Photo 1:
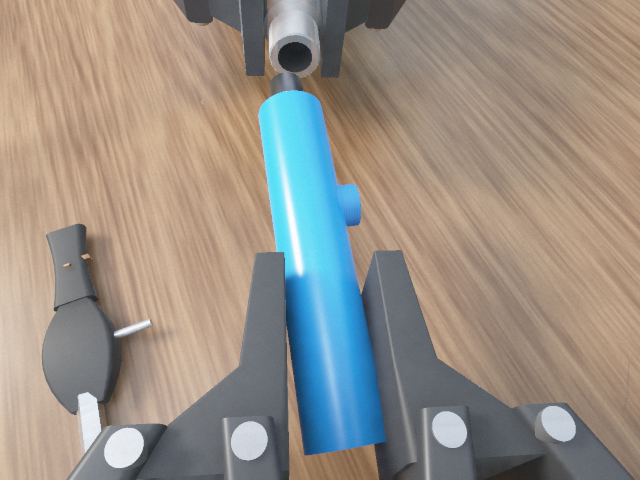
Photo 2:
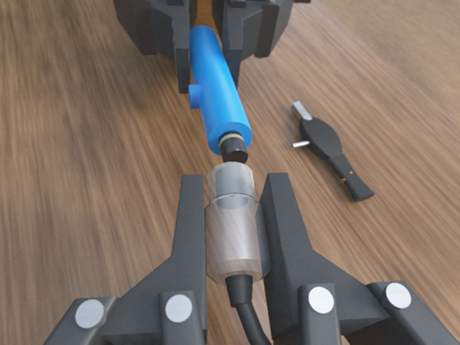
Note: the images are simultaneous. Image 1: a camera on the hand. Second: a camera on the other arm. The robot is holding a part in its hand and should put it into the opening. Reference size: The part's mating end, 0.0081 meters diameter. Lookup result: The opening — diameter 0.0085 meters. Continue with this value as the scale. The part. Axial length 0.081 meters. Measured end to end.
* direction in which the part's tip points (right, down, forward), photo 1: [-0.16, -0.90, 0.40]
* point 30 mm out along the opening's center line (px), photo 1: (299, 145)
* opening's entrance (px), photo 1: (295, 57)
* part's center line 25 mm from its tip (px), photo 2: (221, 111)

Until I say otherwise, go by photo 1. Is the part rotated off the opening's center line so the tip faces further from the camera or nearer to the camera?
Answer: nearer
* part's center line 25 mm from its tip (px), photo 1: (300, 170)
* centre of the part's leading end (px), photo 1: (285, 84)
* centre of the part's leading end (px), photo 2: (235, 159)

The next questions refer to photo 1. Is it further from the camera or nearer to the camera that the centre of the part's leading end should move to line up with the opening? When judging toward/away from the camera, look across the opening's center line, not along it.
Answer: nearer

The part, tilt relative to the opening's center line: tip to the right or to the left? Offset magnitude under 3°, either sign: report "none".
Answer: left
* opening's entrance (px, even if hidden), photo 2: (230, 174)
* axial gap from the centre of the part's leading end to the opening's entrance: 7.2 mm
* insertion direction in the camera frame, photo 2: [0.07, 0.82, -0.57]
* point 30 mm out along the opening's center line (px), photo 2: (223, 102)
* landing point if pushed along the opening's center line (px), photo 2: (237, 178)
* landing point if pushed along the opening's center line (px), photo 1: (284, 65)
